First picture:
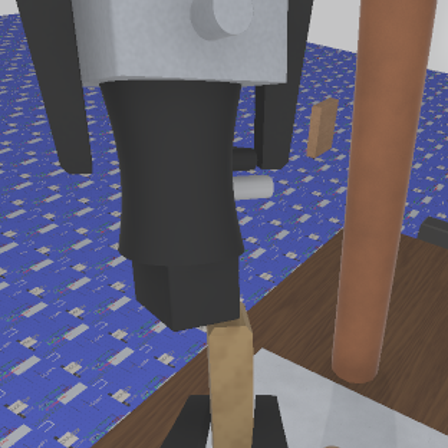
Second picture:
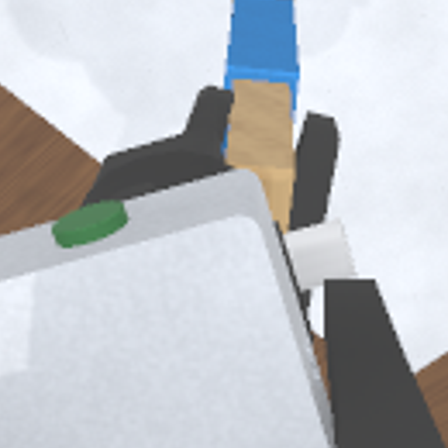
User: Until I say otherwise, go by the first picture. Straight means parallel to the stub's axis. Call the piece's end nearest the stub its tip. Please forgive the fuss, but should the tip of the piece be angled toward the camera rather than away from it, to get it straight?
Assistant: No
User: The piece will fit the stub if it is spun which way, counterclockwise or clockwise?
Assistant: clockwise
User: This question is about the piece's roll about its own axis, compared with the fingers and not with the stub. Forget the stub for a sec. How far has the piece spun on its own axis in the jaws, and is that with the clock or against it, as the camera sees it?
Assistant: 15.4 degrees against the clock
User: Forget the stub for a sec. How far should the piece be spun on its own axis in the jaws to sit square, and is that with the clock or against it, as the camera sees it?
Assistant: 15.4 degrees with the clock
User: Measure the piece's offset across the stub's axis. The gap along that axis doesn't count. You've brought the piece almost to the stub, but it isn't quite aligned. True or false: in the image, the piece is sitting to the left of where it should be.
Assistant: True
